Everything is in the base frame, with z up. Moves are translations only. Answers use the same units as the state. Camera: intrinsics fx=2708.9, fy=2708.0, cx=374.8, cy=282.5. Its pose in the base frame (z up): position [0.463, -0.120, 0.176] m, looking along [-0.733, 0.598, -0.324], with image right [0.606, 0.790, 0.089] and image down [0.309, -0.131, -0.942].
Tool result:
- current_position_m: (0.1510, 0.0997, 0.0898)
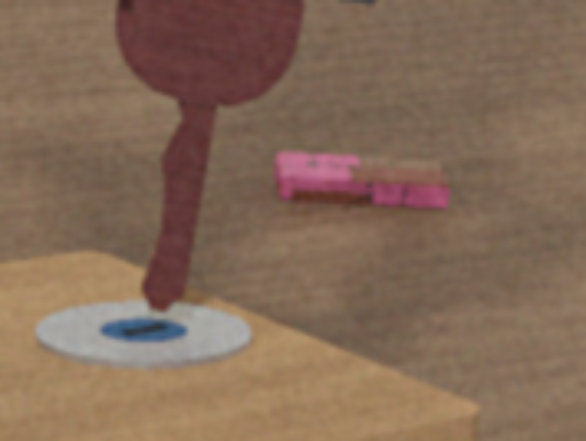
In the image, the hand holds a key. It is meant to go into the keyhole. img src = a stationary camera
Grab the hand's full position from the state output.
(0.1510, 0.0997, 0.0898)

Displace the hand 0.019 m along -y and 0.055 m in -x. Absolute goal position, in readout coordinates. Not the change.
(0.0960, 0.0807, 0.0898)
